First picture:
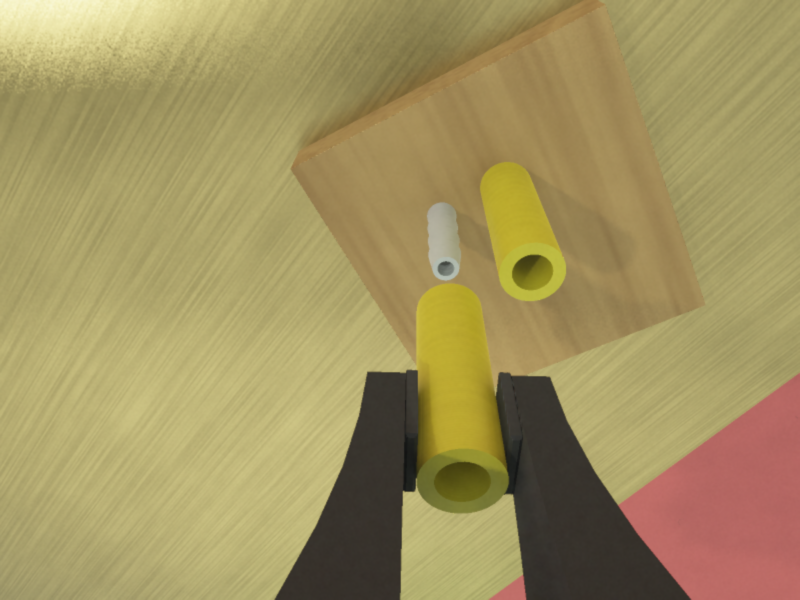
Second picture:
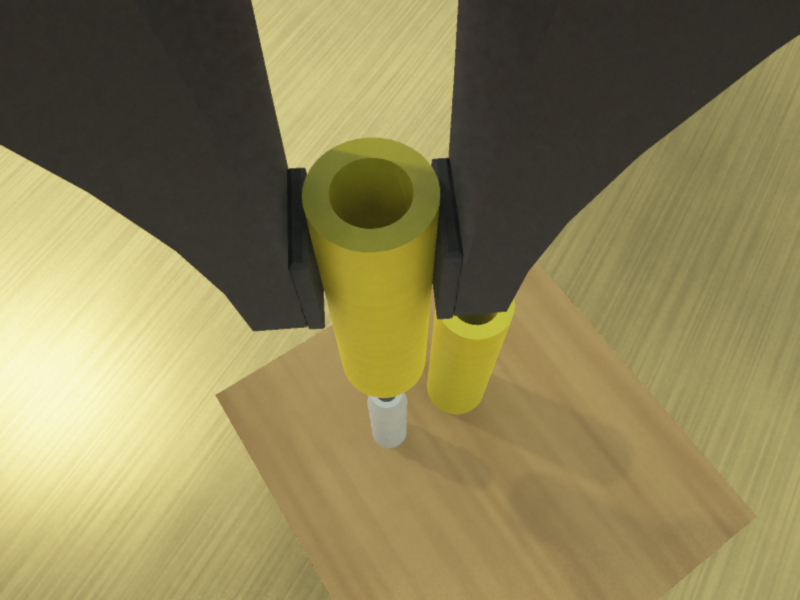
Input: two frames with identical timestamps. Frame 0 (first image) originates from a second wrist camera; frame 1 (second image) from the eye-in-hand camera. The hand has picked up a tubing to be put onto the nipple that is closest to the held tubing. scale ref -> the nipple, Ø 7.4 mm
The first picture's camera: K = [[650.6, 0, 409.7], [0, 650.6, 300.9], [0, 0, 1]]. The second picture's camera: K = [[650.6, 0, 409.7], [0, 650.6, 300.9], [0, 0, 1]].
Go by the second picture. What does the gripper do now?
It's lined up and straight, so push it straight on.
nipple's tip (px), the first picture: x=445, y=268
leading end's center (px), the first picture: x=449, y=310
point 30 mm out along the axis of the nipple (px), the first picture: x=452, y=349
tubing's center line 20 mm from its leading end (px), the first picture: x=454, y=374
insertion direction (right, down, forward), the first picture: [0.01, -0.52, 0.85]
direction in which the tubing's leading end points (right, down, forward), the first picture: [0.01, -0.52, 0.85]
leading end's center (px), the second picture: x=383, y=358
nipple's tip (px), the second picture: x=386, y=391
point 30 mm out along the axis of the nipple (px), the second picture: x=381, y=325
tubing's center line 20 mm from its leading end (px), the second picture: x=379, y=303
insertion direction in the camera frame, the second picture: [-0.01, 0.43, 0.91]
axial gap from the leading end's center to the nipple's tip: 17.1 mm
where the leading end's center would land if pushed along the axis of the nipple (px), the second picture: x=386, y=391
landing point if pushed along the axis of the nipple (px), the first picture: x=445, y=268
